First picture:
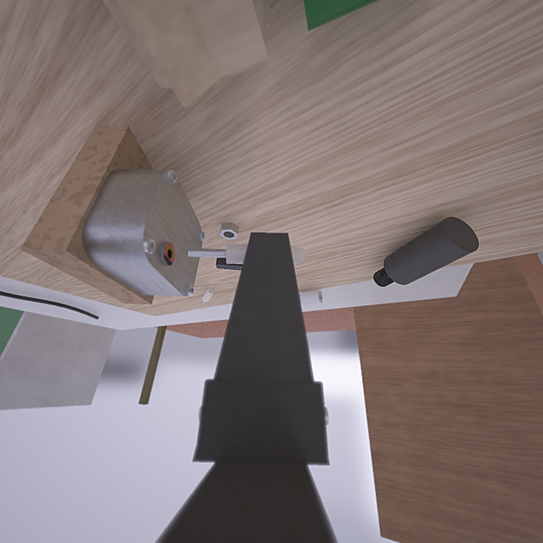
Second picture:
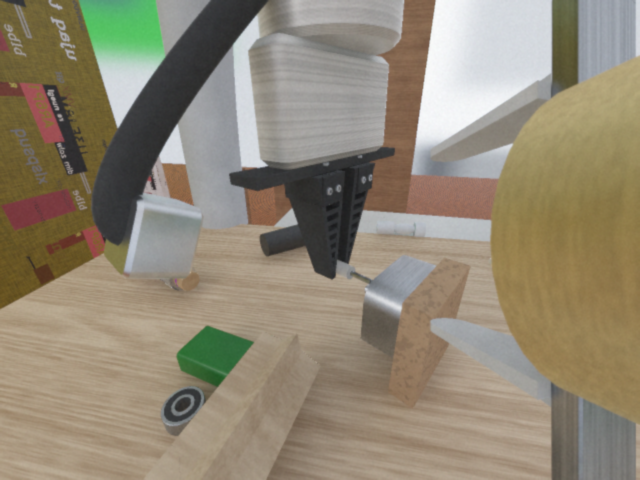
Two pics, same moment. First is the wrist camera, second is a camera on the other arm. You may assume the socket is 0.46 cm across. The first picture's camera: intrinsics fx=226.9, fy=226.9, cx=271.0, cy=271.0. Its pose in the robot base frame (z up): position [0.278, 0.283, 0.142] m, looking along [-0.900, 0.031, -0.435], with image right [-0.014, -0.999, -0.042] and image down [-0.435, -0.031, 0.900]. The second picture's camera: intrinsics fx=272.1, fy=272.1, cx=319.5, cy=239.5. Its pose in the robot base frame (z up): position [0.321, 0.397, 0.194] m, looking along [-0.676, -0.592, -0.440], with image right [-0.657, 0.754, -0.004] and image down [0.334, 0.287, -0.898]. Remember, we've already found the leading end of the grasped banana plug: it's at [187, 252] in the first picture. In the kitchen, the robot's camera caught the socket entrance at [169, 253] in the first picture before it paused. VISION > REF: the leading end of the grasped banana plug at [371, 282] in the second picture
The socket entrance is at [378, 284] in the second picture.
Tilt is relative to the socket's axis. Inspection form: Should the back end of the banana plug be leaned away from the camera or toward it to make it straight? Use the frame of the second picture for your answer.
The back end should be leaned 8° toward the camera.
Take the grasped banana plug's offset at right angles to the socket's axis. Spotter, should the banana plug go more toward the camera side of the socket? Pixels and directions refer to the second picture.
Yes
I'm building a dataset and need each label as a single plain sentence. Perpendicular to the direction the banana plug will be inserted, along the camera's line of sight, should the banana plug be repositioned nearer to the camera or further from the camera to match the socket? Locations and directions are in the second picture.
It should be repositioned nearer to the camera.
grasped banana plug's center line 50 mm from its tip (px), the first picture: [294, 255]
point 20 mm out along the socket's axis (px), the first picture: [214, 255]
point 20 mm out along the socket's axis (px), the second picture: [352, 273]
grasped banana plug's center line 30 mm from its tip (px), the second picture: [338, 267]
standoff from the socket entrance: 6.5 mm
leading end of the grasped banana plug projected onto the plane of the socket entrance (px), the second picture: [380, 286]
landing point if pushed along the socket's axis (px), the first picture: [173, 252]
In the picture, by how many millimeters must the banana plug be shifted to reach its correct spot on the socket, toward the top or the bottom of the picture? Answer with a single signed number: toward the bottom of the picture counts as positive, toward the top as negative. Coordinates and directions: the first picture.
+0.9 mm
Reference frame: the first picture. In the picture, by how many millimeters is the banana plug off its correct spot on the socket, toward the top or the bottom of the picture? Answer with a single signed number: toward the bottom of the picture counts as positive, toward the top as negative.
-0.9 mm
